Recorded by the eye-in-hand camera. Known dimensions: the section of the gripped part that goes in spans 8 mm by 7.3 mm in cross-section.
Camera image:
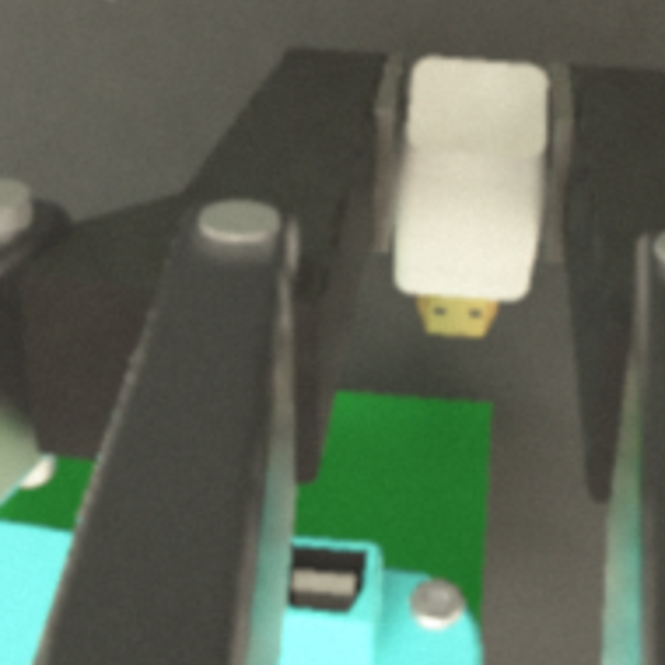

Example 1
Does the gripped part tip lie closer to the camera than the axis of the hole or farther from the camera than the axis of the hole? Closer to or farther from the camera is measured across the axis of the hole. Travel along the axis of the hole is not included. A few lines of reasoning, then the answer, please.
Tip at [457, 303], hole at [323, 579]
Gap along the axis ≈ 20.7 mm
Pushed straight in, it lands at [450, 418]
Its miss has a component of 160.7 px farther from the camera
Scale that way ≈ 7.47 px/mm
Offset = 160.7 / 7.47 = 21.5 mm
Final answer: farther

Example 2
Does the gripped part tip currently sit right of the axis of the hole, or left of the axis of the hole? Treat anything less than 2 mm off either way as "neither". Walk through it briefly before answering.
Tip at [457, 303], hole at [323, 579]
Gap along the axis ≈ 20.7 mm
Pushed straight in, it lands at [450, 418]
Its miss has a component of 129.2 px right
Scale that way ≈ 9.08 px/mm
Offset = 129.2 / 9.08 = 14.2 mm
Final answer: right

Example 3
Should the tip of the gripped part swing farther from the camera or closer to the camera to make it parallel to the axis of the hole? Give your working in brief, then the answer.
If it were straight, the gripped part would be seen about 41° from end-on
It's seen about 25° from end-on
Its tail end leans 41 - 25 = 16° closer to the camera, so its tip points farther from the camera
Final answer: closer

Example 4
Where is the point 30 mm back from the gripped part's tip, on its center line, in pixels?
[473, 154]

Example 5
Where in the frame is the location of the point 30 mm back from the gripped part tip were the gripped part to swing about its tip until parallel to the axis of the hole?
[469, 82]

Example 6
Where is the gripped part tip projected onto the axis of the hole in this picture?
[313, 474]
